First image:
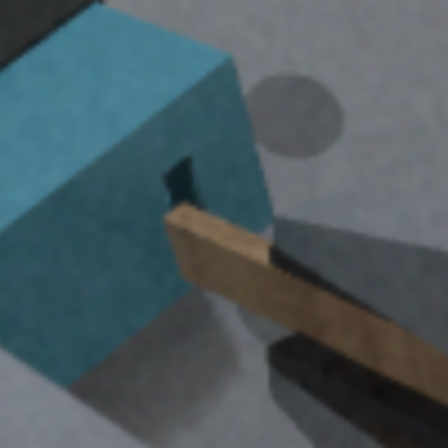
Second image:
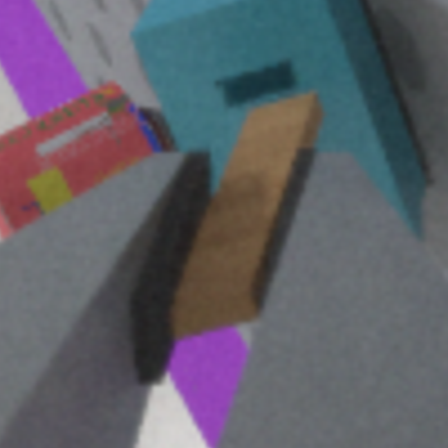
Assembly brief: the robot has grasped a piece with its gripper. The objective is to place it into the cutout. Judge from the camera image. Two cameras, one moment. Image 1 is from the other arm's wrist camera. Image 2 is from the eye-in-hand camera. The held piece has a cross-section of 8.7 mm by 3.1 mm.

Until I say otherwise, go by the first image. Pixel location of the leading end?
(183, 241)
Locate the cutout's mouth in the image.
(185, 198)
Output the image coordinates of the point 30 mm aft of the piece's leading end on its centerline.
(379, 330)
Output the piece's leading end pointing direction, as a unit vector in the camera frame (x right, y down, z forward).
[-0.49, -0.30, 0.82]
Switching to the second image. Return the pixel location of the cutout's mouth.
(258, 85)
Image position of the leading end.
(287, 111)
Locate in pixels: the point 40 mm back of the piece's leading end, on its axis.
(225, 281)
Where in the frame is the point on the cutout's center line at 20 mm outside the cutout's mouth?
(237, 150)
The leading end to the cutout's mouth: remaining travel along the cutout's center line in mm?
2 mm
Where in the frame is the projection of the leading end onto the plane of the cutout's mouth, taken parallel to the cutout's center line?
(289, 104)
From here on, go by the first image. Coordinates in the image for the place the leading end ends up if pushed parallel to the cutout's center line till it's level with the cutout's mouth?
(168, 233)
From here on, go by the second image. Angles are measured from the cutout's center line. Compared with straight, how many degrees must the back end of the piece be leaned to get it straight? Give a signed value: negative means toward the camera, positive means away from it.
-3°
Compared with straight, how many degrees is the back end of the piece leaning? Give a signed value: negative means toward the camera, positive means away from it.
+3°
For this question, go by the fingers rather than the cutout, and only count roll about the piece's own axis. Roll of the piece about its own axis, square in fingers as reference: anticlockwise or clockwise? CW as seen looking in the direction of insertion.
anticlockwise
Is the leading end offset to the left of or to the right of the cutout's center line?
right
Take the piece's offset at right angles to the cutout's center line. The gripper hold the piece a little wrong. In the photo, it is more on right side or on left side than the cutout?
Right side
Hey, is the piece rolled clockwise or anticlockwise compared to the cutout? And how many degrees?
0°
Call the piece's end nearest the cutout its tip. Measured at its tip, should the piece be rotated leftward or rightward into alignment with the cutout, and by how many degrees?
Leftward, 2°
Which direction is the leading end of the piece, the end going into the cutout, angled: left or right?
right
